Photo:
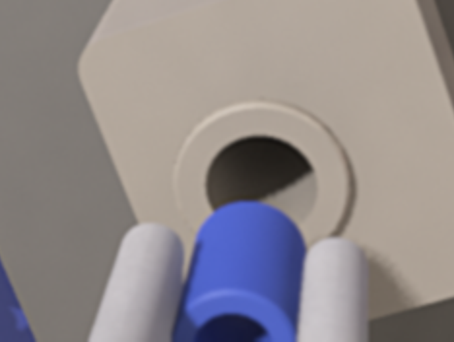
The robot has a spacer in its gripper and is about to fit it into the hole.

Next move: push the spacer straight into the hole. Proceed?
Yes. It's lined up and straight, so guide it straight in.
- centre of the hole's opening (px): [261, 187]
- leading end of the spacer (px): [250, 253]
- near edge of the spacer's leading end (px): [259, 202]
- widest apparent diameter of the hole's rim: 113 px
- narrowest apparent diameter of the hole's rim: 102 px
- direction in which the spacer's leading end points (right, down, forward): [0.06, -0.24, 0.97]
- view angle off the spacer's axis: 31°
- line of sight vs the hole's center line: 28°
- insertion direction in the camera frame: [0.05, -0.24, 0.97]
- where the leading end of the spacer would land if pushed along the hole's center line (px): [261, 190]
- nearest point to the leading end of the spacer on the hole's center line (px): [250, 249]
